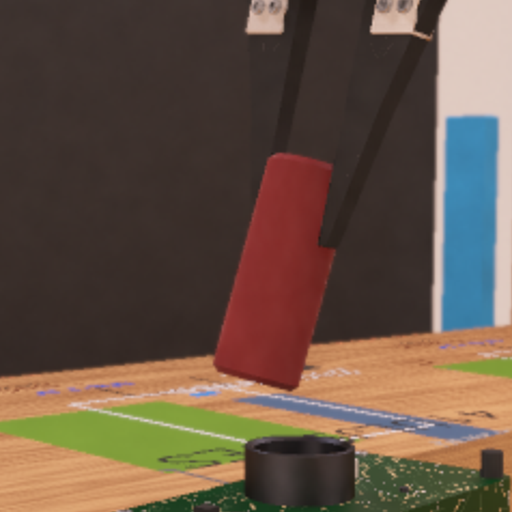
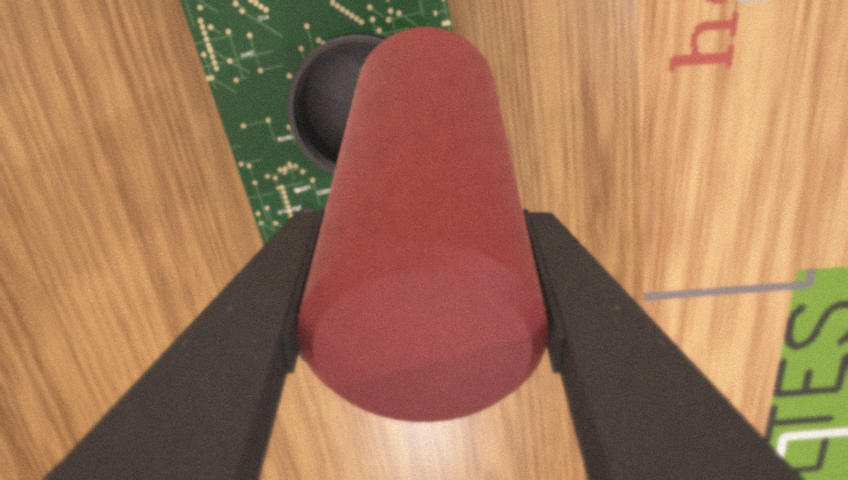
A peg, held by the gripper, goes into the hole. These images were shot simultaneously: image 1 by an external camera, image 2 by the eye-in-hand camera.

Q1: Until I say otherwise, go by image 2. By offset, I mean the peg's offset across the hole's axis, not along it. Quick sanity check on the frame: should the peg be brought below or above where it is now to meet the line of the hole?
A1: Below
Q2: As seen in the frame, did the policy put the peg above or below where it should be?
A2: Above
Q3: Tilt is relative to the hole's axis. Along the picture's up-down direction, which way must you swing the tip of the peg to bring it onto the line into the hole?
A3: Downward
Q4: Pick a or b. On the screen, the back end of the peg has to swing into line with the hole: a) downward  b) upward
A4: b
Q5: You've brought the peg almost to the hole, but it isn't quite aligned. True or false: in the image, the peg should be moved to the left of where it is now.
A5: True
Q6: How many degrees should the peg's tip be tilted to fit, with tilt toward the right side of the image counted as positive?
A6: -4°
